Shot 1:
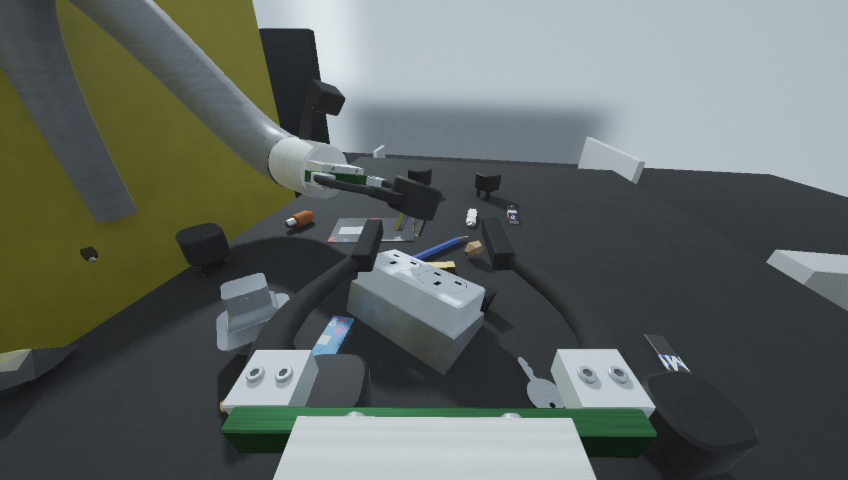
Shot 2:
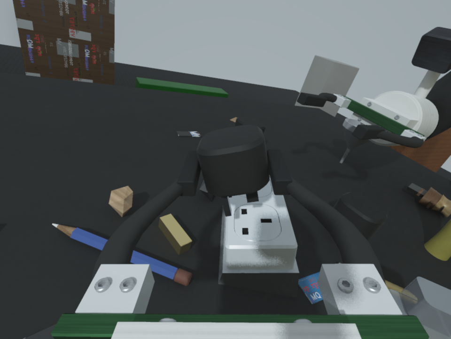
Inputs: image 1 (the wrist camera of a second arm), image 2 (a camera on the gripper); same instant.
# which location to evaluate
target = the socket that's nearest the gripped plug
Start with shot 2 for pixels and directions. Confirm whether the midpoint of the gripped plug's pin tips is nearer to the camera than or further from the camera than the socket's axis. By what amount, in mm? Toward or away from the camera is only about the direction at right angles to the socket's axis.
nearer, 10.4 mm
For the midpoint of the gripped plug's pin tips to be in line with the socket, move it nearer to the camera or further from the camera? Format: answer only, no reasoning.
further
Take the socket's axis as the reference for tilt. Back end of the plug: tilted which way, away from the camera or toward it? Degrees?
Away from the camera, 5°
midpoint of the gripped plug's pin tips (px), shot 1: (403, 230)
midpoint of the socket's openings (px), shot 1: (398, 261)
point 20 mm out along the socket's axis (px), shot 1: (401, 241)
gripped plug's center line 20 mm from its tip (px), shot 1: (409, 211)
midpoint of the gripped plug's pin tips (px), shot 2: (242, 202)
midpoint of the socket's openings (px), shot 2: (256, 220)
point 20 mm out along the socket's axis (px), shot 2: (257, 200)
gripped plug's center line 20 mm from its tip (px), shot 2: (237, 177)
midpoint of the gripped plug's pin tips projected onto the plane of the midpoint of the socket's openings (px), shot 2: (242, 229)
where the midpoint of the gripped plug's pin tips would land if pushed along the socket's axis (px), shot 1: (398, 255)
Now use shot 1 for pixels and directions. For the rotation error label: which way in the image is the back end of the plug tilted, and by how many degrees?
Right, 10°
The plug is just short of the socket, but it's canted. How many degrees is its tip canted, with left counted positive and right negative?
+10°
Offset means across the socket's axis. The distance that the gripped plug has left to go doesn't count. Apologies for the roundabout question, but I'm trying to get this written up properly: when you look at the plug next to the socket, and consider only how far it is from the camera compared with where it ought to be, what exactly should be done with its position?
Move it closer to the camera
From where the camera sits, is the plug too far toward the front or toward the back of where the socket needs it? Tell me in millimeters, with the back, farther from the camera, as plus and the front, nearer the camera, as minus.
+15.0 mm
